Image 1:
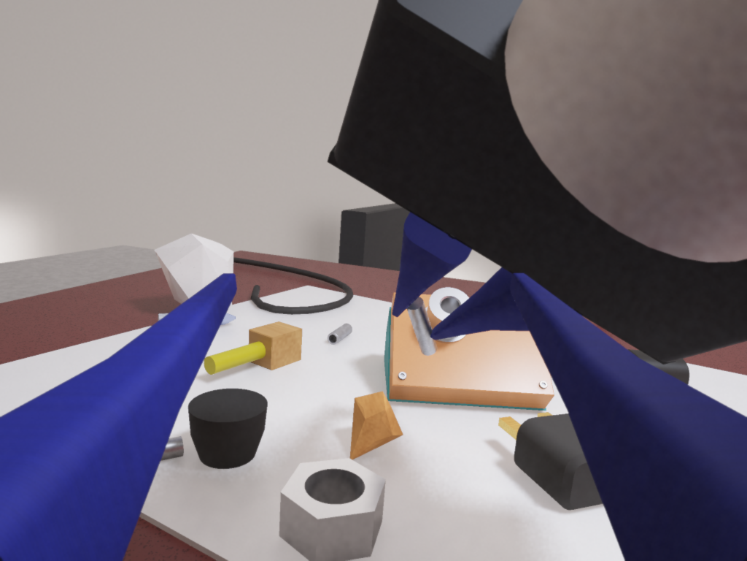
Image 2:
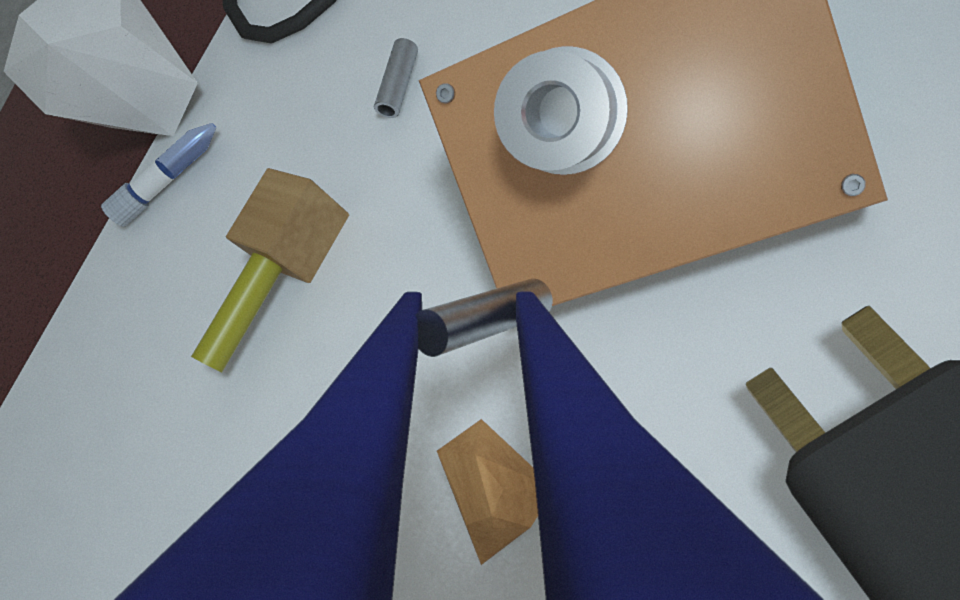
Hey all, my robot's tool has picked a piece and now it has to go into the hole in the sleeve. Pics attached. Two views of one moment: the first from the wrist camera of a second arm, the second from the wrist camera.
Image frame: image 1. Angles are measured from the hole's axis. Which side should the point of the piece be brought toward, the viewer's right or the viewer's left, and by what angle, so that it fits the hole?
The viewer's left, 21°
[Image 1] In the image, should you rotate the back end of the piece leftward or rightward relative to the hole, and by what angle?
Rightward, 21°
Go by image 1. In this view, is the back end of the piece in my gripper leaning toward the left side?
Yes
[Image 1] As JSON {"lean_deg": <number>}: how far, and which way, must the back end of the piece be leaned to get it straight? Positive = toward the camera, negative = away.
{"lean_deg": 3}
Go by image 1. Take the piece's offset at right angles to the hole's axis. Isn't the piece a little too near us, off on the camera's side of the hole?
Yes
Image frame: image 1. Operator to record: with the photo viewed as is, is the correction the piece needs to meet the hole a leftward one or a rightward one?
Rightward
